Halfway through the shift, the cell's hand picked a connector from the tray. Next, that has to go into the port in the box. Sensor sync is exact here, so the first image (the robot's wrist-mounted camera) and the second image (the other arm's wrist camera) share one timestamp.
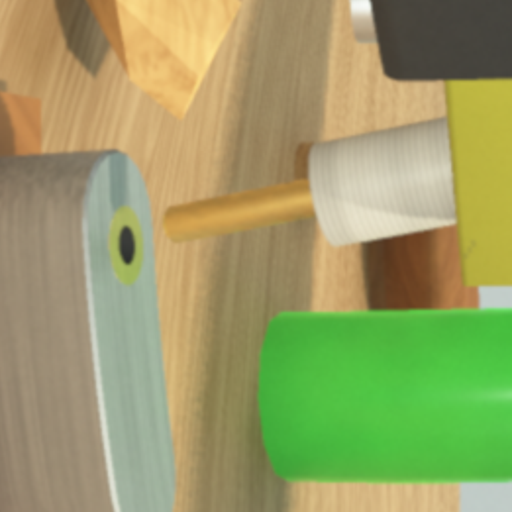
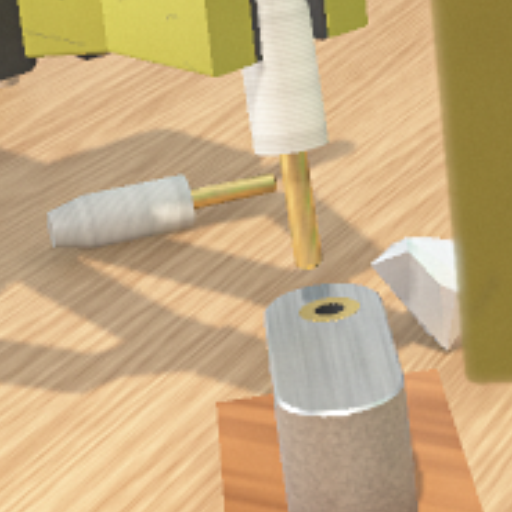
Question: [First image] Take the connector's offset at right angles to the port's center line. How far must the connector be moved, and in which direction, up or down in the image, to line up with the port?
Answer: 2 mm down
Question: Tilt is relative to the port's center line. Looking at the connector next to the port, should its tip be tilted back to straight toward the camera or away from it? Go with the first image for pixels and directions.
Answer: Its tip should be tilted back toward the camera.
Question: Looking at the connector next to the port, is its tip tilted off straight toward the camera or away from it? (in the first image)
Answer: Its tip is tilted off away from the camera.
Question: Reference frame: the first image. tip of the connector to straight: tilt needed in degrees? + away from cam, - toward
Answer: -2°
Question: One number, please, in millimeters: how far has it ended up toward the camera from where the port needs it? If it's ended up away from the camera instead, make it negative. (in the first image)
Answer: +2 mm
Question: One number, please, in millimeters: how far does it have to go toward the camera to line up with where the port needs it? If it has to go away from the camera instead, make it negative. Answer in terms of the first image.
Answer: -2 mm
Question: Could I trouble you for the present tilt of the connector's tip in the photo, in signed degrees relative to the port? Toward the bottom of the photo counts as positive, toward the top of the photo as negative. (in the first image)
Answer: +8°
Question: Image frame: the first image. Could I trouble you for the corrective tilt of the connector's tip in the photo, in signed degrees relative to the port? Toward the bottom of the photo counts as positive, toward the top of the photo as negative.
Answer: -8°
